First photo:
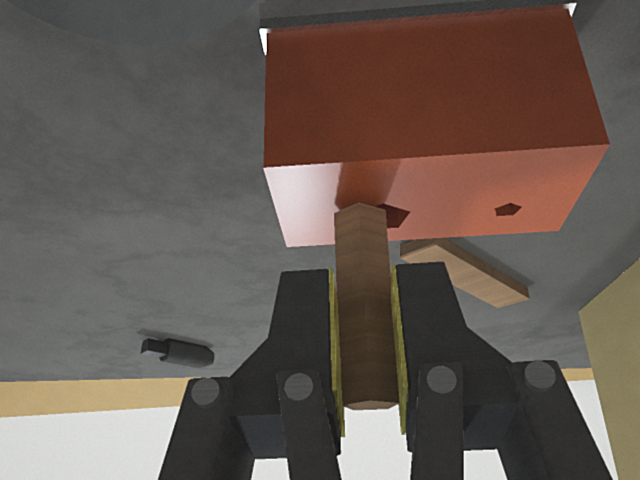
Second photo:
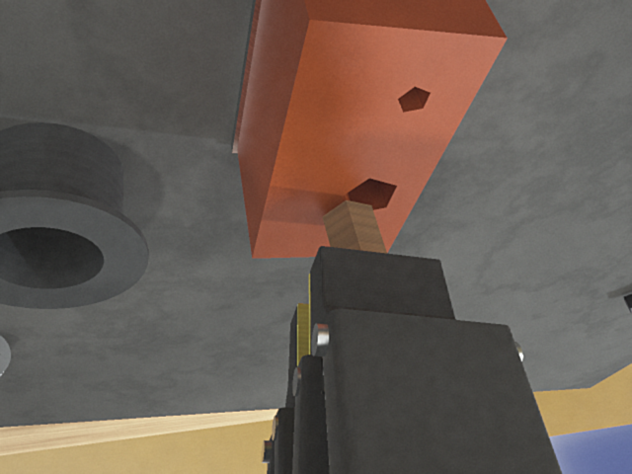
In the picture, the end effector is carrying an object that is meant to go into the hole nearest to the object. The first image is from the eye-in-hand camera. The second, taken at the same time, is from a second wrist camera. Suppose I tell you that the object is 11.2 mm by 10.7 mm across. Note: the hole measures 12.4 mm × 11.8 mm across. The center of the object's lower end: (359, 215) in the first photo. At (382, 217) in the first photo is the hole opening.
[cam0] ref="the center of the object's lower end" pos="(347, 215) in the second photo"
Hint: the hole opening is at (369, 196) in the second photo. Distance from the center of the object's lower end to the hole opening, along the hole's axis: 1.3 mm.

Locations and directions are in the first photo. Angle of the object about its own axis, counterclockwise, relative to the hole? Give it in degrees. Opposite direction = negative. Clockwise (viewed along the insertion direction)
1

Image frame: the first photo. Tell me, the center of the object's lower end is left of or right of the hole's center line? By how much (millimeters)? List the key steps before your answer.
Tip at (359, 215), hole at (382, 217)
Gap along the axis ≈ 1.3 mm
Pushed straight in, it lands at (359, 210)
Its miss has a component of 22.6 px left
Scale that way ≈ 4.5 px/mm
Offset = 22.6 / 4.5 = 5.0 mm
Answer: Left, 5.0 mm

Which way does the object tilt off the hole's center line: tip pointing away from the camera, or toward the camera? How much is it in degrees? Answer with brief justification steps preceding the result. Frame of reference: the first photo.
If it were straight, the object would be seen about 61° from end-on
It's seen about 63° from end-on
Its tail end leans 63 - 61 = 2° away from the camera, so its tip points toward the camera
Answer: Toward, 2 deg

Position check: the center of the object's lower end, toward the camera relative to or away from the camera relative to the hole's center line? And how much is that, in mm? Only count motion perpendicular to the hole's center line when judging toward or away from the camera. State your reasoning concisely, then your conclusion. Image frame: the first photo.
The first photo: tip at (359, 215), hole at (382, 217)
The second photo: tip at (347, 215), hole at (369, 196)
Let g be the gap along the axis, d the offset away from the first photo's camera, and s the offset to the right in the first photo
s ≈ -5.0 mm
In the first photo it looks -1.0 mm out along the axis: 0.88 g + 0.48 d + 0.01 s = -1.0
In the second photo it looks -6.0 mm across the axis (right is positive): 0.9 d + 0.43 s = -6.0
Solving: g = 1.3 mm, d = -4.3 mm
Answer: Toward, 4.3 mm

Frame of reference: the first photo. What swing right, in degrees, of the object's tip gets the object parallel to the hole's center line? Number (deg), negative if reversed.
0

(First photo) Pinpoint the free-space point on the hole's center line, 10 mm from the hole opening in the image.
(386, 257)

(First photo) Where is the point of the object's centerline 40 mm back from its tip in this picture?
(370, 401)

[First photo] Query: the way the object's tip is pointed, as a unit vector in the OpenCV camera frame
[-0.02, -0.91, 0.42]

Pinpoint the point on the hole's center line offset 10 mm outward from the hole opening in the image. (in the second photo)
(380, 233)

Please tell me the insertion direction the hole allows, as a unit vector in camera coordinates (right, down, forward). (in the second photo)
[-0.18, -0.81, 0.56]

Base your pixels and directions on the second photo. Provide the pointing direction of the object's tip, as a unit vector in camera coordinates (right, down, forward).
[-0.21, -0.81, 0.54]

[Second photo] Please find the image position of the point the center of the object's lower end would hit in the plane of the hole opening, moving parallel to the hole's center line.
(346, 211)
